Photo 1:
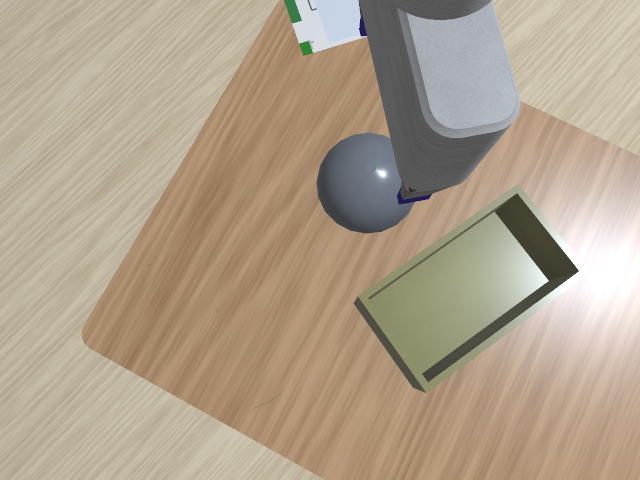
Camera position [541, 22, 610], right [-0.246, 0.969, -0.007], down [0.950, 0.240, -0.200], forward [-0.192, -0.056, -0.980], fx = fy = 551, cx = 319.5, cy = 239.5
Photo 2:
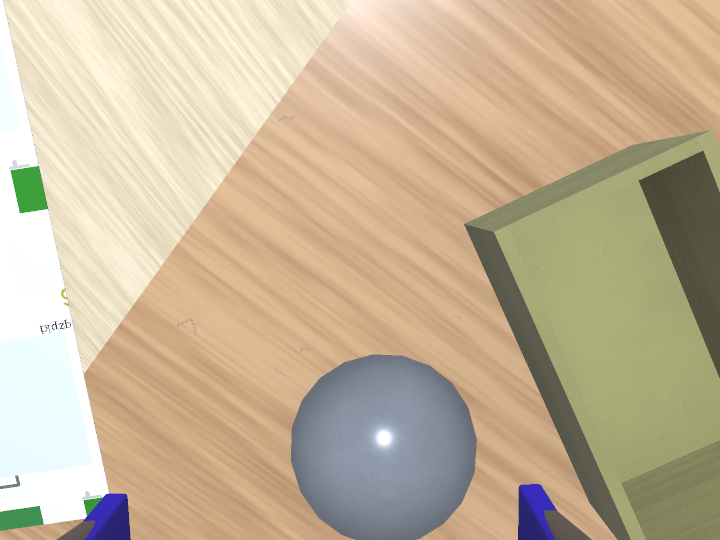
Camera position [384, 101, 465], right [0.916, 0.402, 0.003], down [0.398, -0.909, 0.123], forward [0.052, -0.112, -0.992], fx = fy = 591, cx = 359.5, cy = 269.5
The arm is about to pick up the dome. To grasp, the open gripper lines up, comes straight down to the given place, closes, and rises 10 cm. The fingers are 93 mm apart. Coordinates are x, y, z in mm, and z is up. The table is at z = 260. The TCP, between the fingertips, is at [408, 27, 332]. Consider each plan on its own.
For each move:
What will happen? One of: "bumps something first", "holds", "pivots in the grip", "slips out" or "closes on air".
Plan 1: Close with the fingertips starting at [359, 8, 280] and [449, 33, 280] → bumps something first
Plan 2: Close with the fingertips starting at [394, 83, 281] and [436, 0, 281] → bumps something first
